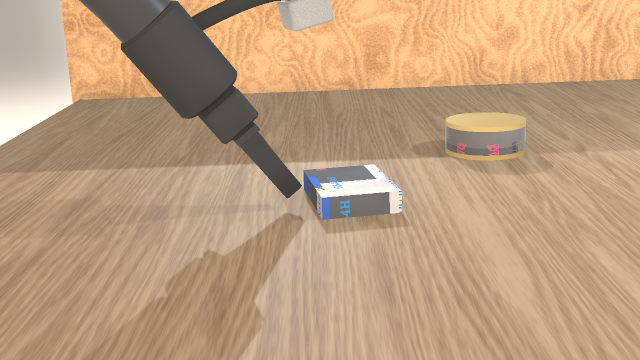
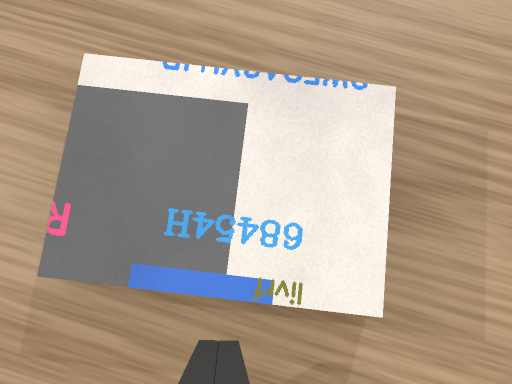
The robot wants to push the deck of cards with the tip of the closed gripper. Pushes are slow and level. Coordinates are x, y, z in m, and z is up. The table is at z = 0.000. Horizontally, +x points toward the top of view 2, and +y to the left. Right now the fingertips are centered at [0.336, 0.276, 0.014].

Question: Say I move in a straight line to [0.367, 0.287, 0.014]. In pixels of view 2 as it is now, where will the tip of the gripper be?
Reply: [182, 249]

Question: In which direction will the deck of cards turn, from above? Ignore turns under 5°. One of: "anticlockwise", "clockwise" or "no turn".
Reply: clockwise
